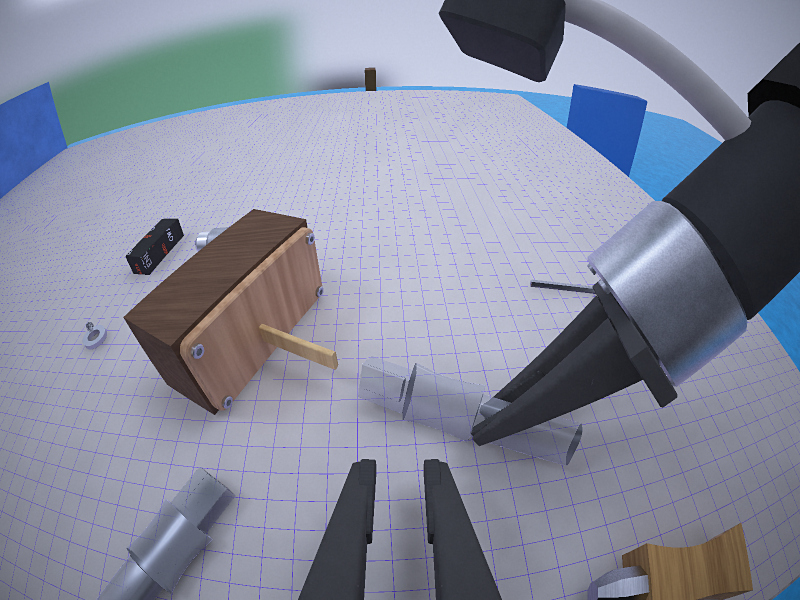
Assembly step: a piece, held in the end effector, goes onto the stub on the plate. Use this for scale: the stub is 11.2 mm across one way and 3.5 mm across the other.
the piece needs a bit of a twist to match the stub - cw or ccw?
ccw
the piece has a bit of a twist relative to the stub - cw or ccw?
cw
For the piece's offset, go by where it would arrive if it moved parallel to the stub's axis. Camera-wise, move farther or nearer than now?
Nearer
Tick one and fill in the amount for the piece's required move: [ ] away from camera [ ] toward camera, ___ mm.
Toward camera, 3.5 mm
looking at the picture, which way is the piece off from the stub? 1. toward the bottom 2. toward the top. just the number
1
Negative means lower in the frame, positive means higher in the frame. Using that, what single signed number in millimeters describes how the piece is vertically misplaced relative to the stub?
-2.0 mm
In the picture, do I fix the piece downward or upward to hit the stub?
Fix it upward in the picture.
